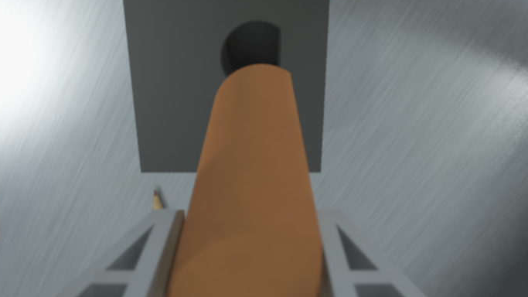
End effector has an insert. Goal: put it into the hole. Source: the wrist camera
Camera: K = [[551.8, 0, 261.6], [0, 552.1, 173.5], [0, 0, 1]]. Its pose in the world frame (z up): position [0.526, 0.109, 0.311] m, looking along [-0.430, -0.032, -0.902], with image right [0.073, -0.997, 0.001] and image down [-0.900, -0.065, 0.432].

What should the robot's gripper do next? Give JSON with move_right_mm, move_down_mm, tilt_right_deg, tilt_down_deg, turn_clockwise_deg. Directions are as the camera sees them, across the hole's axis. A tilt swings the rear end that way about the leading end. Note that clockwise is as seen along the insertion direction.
{"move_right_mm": -1.8, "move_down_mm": 1.1, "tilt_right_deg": 0, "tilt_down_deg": 0, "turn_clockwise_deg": 0}

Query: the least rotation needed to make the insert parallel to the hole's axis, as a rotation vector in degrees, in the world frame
[0, 0, 0]

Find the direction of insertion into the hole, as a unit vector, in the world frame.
[0.00, 0.00, -1.00]

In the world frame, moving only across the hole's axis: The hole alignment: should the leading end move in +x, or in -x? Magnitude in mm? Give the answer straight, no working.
-x, 1 mm

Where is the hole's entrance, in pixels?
(257, 58)

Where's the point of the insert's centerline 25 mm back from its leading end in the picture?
(261, 138)

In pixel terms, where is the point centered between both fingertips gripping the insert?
(246, 227)

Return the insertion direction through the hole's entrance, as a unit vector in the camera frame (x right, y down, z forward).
[0.00, -0.43, 0.90]

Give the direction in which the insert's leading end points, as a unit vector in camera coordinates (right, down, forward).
[0.00, -0.43, 0.91]

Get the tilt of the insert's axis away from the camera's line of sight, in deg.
19 degrees

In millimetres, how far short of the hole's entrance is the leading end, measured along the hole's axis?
Unclear from nearly end-on: probably 73 to 101 mm. A side view would help.

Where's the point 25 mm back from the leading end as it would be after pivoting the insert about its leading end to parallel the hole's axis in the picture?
(261, 138)

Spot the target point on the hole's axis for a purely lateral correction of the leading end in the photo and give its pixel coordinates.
(256, 114)

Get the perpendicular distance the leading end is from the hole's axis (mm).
2 mm
